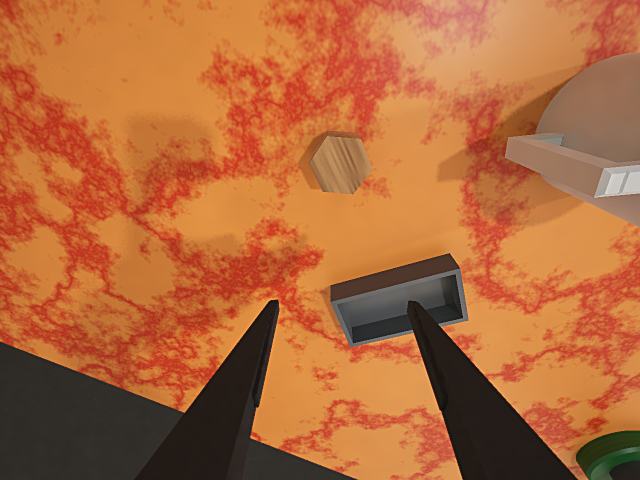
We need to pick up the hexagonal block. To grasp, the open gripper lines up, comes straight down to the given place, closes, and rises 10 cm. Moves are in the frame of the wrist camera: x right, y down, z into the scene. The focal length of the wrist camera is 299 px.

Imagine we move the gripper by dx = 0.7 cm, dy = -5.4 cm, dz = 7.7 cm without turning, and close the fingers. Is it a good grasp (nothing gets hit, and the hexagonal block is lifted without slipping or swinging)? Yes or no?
No

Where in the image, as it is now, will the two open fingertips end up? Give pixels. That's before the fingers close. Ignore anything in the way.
(306, 194) and (382, 194)

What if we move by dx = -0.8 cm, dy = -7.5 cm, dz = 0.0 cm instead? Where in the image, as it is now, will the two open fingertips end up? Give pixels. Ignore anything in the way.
(258, 109) and (386, 108)

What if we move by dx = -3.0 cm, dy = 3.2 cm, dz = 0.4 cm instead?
(206, 382) and (329, 384)

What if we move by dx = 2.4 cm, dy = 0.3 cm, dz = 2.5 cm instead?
(338, 298) and (443, 299)
